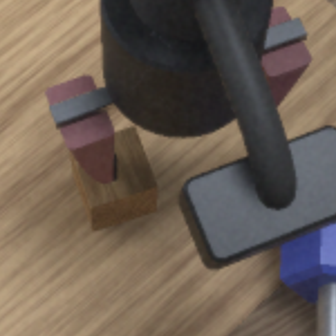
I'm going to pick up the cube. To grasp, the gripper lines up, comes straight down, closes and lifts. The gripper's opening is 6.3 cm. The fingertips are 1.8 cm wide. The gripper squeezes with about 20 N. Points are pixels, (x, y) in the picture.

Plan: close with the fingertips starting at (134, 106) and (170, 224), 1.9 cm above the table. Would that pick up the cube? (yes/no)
yes
